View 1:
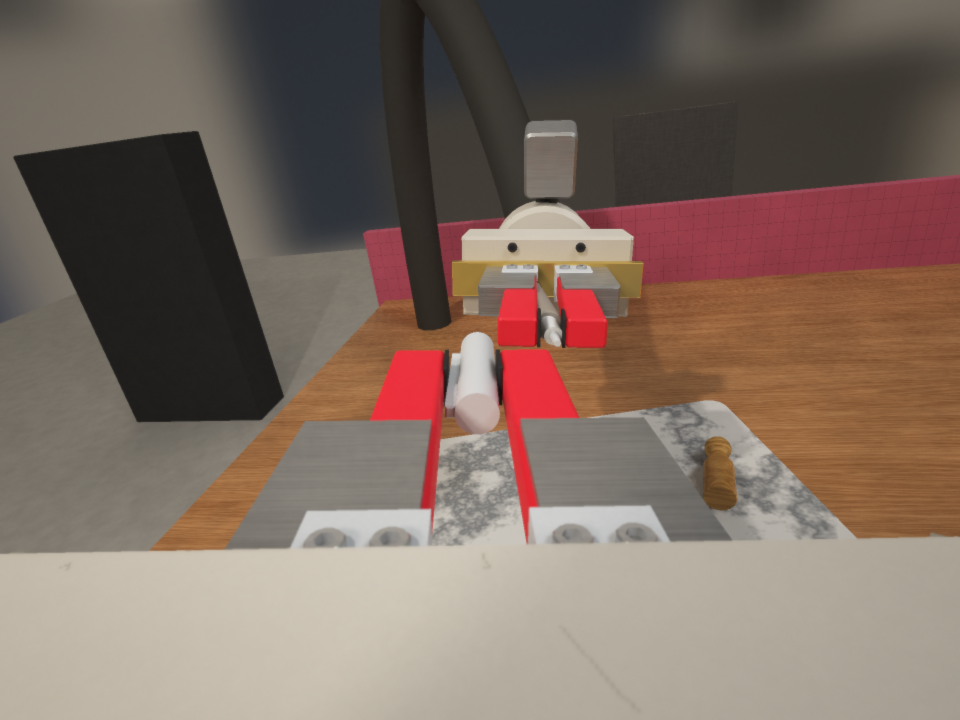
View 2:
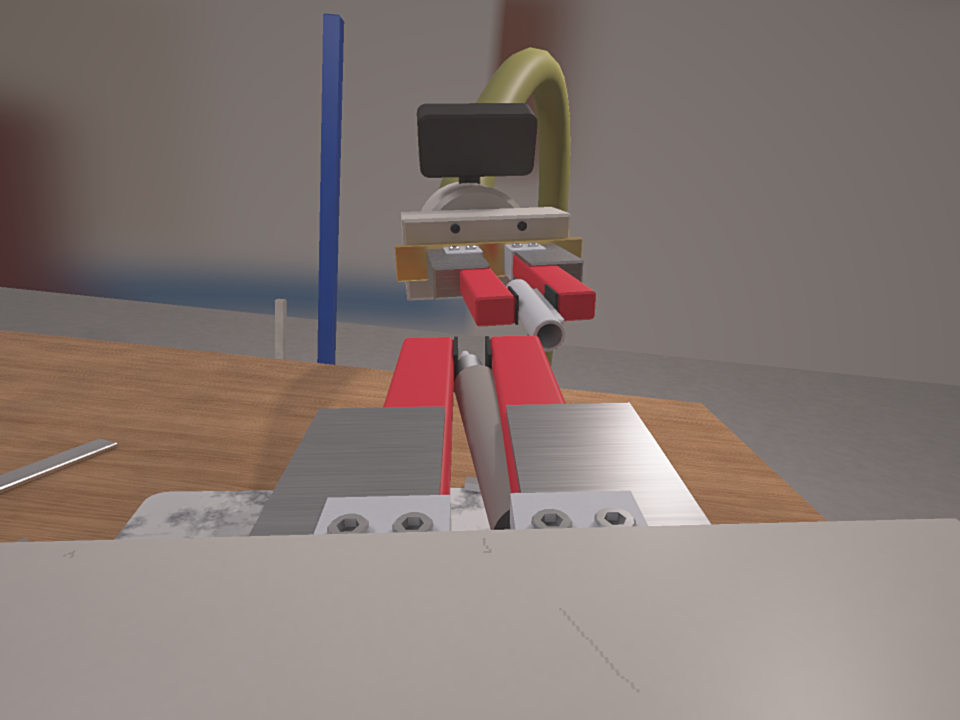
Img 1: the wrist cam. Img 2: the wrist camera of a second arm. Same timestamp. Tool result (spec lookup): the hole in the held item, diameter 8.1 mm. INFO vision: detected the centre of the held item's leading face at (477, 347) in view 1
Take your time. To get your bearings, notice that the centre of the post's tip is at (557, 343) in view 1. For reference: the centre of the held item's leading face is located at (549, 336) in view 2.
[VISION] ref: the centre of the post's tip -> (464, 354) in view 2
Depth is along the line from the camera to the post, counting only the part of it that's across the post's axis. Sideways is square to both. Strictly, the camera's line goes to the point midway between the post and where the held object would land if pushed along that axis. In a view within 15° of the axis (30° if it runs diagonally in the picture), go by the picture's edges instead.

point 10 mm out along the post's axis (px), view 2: (460, 343)
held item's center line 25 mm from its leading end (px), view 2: (531, 311)
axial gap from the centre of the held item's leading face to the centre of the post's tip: 7.3 mm
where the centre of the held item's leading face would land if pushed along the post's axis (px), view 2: (556, 343)
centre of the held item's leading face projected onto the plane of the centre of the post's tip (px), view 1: (476, 340)
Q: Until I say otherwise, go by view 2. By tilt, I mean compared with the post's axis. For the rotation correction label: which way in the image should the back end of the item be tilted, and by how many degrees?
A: Left, 2°
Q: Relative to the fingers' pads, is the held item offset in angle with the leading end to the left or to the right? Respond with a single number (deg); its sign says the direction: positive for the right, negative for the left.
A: -1
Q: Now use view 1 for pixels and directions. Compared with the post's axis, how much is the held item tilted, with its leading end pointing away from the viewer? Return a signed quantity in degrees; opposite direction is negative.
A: 2
